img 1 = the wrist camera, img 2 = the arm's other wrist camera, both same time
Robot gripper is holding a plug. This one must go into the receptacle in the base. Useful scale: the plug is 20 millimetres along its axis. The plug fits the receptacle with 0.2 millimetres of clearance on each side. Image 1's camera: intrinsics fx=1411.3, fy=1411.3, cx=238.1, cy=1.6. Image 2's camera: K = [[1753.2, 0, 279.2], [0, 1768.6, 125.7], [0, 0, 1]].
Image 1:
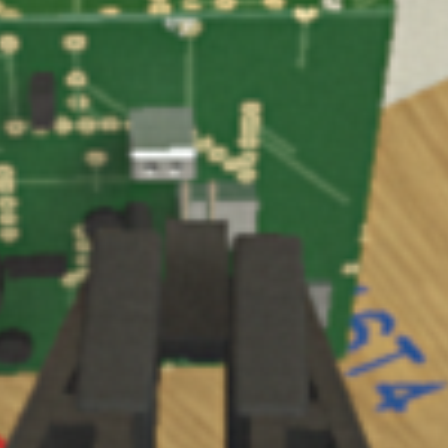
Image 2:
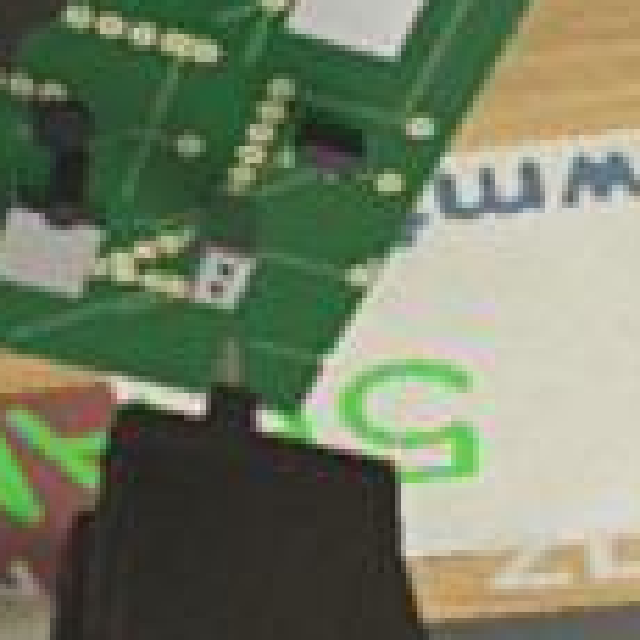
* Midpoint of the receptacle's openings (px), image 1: (163, 168)
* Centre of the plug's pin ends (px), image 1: (198, 185)
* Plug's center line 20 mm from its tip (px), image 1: (193, 349)
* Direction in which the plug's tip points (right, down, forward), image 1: [0.00, -0.63, 0.78]
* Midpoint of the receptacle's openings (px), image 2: (219, 280)
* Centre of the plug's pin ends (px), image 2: (227, 353)
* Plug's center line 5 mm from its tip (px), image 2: (226, 400)
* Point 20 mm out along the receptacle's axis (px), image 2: (204, 489)
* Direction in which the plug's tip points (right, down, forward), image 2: [0.00, -0.63, 0.78]
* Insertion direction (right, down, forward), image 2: [0.03, -0.69, 0.72]
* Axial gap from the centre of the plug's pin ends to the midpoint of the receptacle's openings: 4 mm
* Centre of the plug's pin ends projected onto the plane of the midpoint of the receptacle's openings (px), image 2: (230, 311)
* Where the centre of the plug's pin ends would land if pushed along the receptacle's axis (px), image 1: (195, 153)
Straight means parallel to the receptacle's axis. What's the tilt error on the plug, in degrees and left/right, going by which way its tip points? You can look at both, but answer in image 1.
5° right
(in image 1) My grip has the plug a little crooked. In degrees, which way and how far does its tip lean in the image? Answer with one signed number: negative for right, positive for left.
-5°
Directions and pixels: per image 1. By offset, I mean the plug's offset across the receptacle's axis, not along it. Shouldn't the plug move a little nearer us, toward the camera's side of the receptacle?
No
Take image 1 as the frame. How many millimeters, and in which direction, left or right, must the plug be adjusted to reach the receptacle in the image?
3 mm, left
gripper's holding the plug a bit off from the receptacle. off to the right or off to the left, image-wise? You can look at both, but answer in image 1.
to the right
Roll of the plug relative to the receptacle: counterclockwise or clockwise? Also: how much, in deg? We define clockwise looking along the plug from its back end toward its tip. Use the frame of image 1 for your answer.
Hard to tell from this view: probably between 19° clockwise and 12° counterclockwise. I'd look again from closer, or from another side.
